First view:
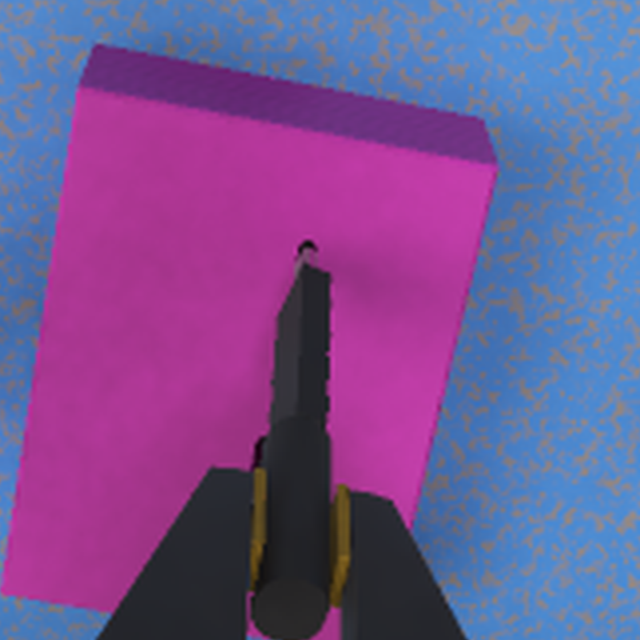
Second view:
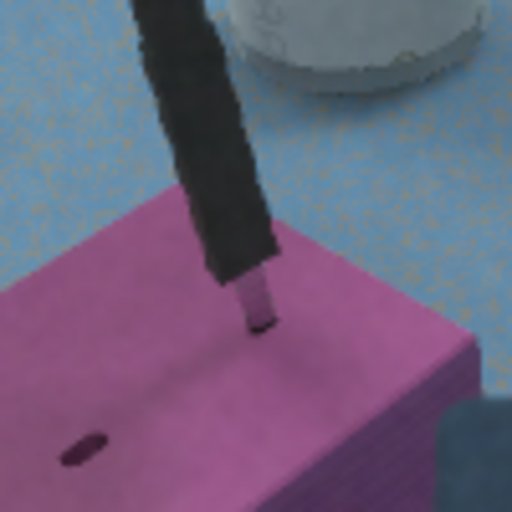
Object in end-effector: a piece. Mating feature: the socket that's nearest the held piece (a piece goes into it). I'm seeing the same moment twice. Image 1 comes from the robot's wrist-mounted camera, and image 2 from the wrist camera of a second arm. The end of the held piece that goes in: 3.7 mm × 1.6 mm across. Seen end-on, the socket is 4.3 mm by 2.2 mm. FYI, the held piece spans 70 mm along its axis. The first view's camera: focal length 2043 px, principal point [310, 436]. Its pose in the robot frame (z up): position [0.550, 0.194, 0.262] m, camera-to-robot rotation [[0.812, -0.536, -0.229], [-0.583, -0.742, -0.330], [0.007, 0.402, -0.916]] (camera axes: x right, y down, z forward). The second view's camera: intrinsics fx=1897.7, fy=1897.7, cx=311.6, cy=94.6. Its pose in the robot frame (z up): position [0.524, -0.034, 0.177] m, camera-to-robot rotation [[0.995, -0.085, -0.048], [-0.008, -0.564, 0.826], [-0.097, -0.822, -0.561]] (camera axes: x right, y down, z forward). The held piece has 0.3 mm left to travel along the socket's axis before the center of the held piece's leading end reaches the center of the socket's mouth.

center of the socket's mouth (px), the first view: [306, 257]
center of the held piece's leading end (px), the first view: [305, 257]
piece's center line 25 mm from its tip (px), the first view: [300, 361]
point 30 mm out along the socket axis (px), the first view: [307, 351]
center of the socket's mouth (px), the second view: [263, 324]
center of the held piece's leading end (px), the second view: [262, 322]
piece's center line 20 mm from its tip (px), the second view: [224, 195]
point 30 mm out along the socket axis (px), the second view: [231, 110]
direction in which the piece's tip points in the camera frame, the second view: [0.19, 0.76, 0.62]
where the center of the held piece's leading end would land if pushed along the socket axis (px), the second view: [262, 324]
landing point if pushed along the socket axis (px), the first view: [305, 257]
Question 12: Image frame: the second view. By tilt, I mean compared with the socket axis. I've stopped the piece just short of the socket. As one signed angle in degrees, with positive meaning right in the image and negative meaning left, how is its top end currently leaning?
-6°
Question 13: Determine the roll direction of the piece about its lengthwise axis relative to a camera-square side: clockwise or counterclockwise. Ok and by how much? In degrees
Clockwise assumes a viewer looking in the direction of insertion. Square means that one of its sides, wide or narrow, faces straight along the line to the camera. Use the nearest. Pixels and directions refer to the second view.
Unclear from this view: probably between 5 degrees clockwise and 51 degrees counterclockwise. I'd look again from closer, or from another side.
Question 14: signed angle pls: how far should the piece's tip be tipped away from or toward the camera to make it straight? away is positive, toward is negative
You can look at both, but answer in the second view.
-4°
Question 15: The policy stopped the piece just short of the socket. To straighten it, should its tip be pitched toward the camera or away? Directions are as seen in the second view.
Its tip should be pitched toward the camera.
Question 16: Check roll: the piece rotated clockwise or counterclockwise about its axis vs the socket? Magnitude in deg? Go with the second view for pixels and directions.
Can't tell exactly from this view: somewhere between 35 degrees clockwise and 5 degrees clockwise. A closer look or another angle would help.
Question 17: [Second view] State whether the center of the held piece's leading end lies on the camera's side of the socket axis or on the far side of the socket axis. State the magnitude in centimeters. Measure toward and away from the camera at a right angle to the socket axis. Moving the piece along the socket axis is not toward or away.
far side, 0.01 cm
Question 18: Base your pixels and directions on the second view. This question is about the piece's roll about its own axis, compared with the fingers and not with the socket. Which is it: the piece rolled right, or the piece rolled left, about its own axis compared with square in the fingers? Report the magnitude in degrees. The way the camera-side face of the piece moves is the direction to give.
Can't tell exactly from this view: probably between 37 degrees left and 7 degrees left. I'd look again from closer, or from another side.
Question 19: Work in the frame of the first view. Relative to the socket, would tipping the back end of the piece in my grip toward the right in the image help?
Yes
